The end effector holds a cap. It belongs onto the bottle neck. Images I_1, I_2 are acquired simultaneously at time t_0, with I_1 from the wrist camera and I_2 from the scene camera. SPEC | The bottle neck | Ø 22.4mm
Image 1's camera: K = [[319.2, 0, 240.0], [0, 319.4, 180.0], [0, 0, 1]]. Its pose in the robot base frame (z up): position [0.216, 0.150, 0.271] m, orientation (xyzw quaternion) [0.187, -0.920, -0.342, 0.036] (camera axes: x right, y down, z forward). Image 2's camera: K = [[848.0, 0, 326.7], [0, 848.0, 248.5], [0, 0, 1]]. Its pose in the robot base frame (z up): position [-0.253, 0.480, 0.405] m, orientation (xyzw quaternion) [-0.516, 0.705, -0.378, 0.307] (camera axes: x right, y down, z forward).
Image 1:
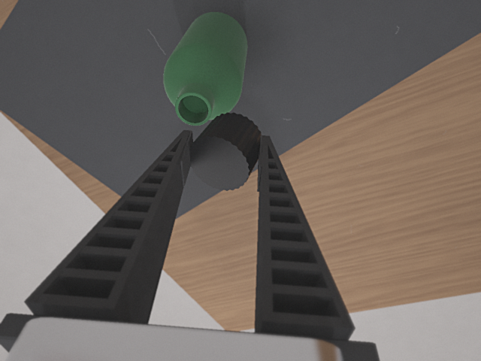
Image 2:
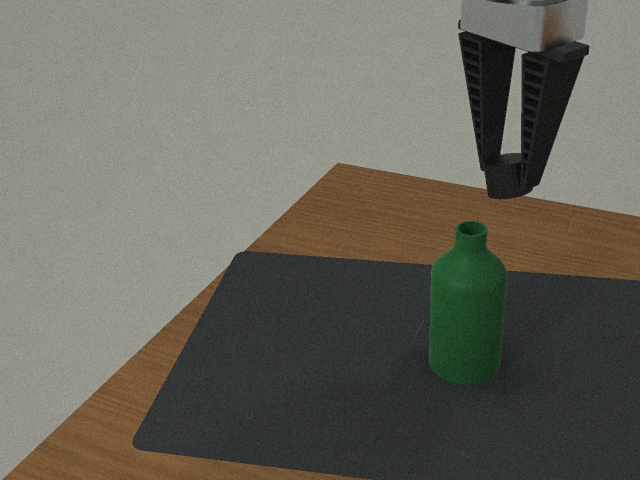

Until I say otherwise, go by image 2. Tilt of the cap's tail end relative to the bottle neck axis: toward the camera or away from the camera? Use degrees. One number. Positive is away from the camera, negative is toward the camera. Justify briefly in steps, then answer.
Leading end at (510, 192)
20 mm back along its center line: (506, 163)
If it were straight, that would be at (512, 164)
The difference has a component of 2.5 px away from the camera
At about 0.68 px/mm, that's 2.5 / 0.68 = 3.7 mm
Its tail end leans asin(3.7 / 20) = 11° that way, so its leading end points toward the camera
Answer: +11
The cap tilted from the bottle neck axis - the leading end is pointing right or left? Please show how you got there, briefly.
Leading end at (510, 192)
20 mm back along its center line: (506, 163)
If it were straight, that would be at (512, 164)
The difference has a component of 6.3 px left
At about 1.57 px/mm, that's 6.3 / 1.57 = 4.0 mm
Its tail end leans asin(4.0 / 20) = 12° that way, so its leading end points right
Answer: Right
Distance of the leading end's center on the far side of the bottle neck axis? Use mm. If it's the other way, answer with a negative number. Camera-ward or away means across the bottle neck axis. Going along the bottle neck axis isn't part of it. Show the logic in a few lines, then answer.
Image 2: leading end at (510, 192), bottle neck at (471, 228)
Image 1: leading end at (235, 139), bottle neck at (193, 109)
Let g be the gap along the axis, d the offset away from image 2's camera, and s the offset to the right in image 2
s ≈ 24.5 mm
In image 2 it looks 25.2 mm out along the axis: 0.86 g + 0.51 d - 0.01 s = 25.2
In image 1 it looks 24.3 mm across the axis (right is positive): -0.9 d + 0.44 s = 24.3
Solving: g = 38.5 mm, d = -15.0 mm
Answer: -15.0
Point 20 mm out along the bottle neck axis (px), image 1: (187, 126)
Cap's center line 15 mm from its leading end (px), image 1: (224, 155)
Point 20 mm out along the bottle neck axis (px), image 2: (472, 203)
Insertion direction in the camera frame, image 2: [0.04, 0.85, 0.53]
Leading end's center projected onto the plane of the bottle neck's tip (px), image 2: (506, 241)
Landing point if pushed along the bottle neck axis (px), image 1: (240, 104)
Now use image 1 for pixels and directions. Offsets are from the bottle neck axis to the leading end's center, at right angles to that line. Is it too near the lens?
Yes
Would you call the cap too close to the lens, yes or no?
Yes
